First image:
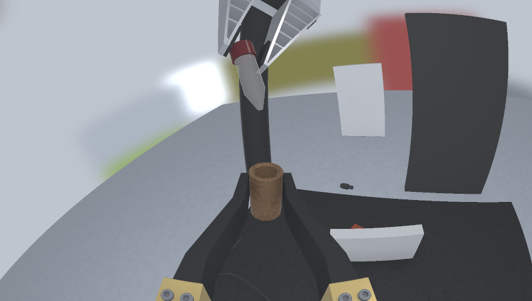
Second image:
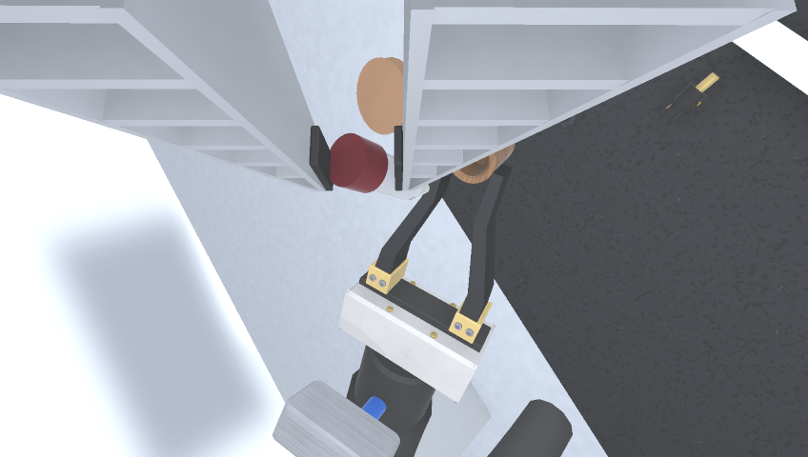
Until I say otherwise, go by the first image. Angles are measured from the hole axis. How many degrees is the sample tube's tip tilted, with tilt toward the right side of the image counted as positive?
17.1°

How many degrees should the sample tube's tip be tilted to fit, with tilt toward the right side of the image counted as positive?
-17.1°

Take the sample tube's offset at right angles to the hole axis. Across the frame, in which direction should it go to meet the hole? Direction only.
right

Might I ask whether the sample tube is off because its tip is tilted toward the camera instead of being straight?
Yes

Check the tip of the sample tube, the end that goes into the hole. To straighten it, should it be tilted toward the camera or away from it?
Away from it

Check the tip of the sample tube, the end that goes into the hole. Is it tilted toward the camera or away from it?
Toward the camera
